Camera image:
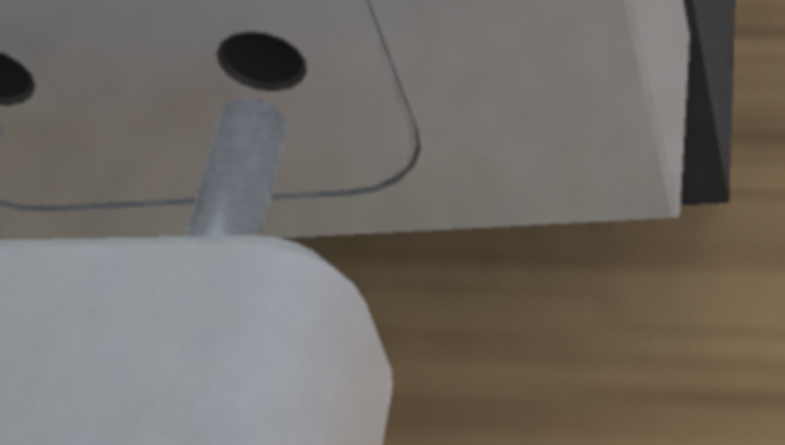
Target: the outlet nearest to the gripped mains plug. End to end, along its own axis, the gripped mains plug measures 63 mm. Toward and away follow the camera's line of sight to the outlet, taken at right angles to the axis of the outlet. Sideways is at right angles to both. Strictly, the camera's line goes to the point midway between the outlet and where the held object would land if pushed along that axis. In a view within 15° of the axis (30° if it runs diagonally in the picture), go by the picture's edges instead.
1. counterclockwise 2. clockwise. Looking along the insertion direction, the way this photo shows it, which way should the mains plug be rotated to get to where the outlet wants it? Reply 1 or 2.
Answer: 1

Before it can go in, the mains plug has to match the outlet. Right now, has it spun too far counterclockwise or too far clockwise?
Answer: clockwise
